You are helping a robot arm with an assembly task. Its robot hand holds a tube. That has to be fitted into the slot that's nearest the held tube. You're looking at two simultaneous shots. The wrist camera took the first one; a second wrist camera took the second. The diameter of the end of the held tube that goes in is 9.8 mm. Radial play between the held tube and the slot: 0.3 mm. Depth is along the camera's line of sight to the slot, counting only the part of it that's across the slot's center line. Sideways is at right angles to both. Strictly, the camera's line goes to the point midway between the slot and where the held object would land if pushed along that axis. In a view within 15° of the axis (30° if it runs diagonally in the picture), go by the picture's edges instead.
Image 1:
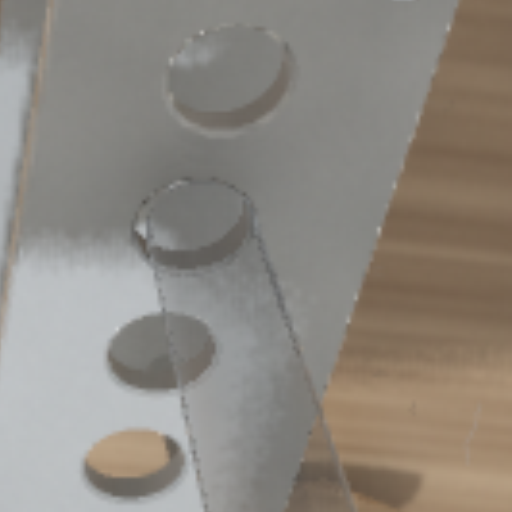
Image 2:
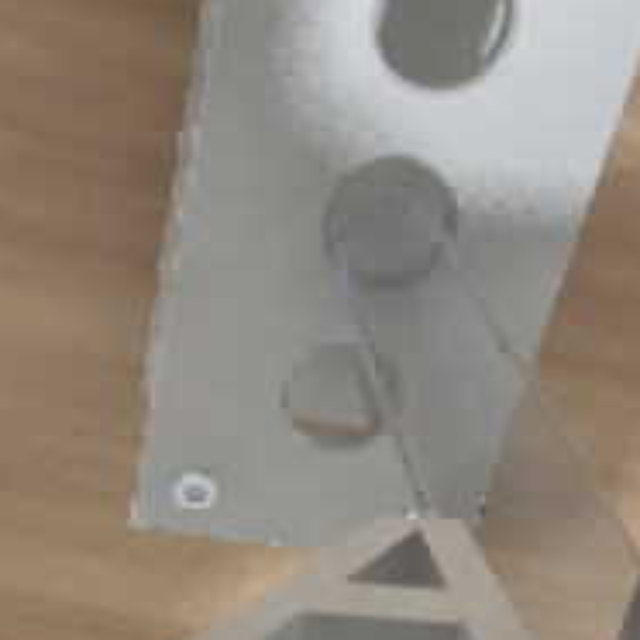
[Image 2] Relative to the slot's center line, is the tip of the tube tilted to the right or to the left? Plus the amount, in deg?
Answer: 0 deg
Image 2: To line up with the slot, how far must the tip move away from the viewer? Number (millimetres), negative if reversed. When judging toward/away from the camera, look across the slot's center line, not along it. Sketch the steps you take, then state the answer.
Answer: Image 2: tip at (389, 255), slot at (390, 224)
Image 1: tip at (199, 221), slot at (193, 228)
Let g be the gap along the axis, d the offset away from image 2's camera, and s the offset to the right in image 2
s ≈ -1.1 mm
In image 2 it looks 2.1 mm out along the axis: 0.32 g + 0.95 d + 0.02 s = 2.1
In image 1 it looks -0.5 mm out along the axis: 0.65 g - 0.74 d + 0.2 s = -0.5
Solving: g = 1.5 mm, d = 1.7 mm
Answer: -1.7
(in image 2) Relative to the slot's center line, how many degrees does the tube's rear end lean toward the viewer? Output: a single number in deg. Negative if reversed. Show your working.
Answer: If it were straight, the tube would be seen about 20° from end-on
It's seen about 24° from end-on
Its rear end leans 24 - 20 = 4° away from the viewer, so its tip points toward the viewer
Answer: -4
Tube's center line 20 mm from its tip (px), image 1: (241, 374)
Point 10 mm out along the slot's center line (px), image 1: (216, 302)
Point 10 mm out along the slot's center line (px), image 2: (409, 263)
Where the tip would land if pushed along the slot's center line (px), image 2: (386, 249)
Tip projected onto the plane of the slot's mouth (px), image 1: (195, 210)
